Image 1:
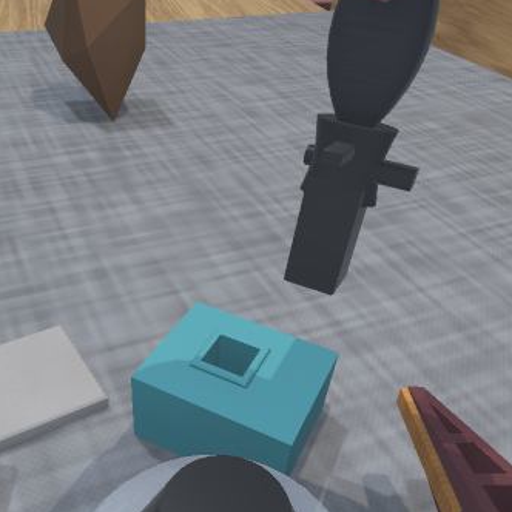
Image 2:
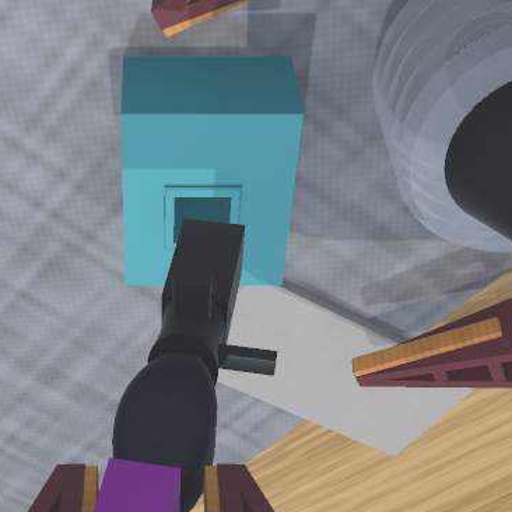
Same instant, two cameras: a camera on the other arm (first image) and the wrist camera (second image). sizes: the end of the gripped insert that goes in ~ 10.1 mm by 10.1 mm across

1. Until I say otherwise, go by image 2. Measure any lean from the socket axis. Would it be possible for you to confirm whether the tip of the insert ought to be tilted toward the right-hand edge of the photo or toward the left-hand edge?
It ought to be tilted toward the left-hand edge.
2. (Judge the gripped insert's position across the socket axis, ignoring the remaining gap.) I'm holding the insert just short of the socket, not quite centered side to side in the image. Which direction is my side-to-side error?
Rightward.
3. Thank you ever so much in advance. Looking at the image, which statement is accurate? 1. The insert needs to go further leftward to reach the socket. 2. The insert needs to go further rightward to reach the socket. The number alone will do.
1
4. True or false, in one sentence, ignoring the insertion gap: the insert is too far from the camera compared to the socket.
False, it is not too far from the camera.
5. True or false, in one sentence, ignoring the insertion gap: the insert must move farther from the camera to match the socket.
True, it must move farther from the camera.
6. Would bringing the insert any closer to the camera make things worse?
Yes
